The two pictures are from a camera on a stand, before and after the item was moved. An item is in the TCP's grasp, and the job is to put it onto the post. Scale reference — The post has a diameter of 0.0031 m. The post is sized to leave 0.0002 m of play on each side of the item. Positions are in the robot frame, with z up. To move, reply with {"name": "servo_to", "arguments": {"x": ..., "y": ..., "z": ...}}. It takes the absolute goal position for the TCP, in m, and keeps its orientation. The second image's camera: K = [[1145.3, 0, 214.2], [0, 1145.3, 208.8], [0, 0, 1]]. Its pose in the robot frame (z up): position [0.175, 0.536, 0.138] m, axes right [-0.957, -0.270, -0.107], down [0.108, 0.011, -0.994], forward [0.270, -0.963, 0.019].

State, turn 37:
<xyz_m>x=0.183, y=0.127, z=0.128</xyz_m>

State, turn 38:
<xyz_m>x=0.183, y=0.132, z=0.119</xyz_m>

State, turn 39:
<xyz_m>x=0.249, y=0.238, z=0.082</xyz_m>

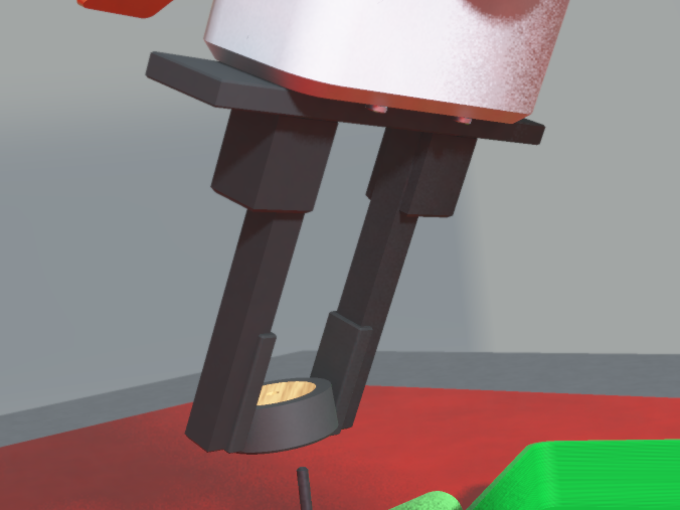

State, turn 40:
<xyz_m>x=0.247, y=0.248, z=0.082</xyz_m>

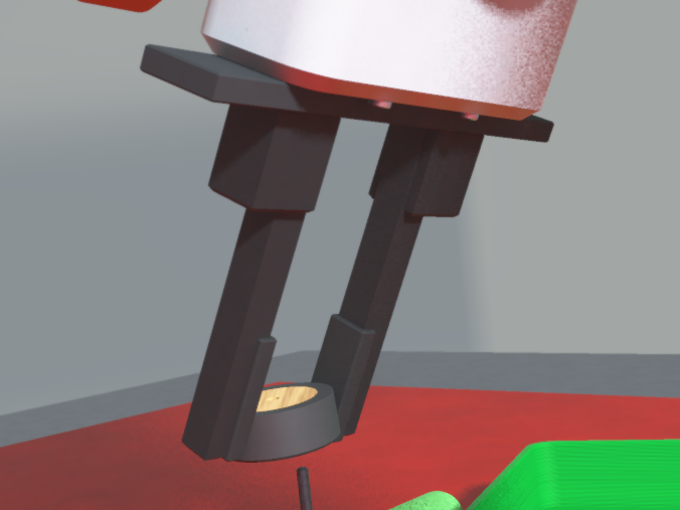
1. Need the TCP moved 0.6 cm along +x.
{"name": "servo_to", "arguments": {"x": 0.253, "y": 0.248, "z": 0.082}}

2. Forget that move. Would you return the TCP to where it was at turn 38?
{"name": "servo_to", "arguments": {"x": 0.183, "y": 0.132, "z": 0.119}}
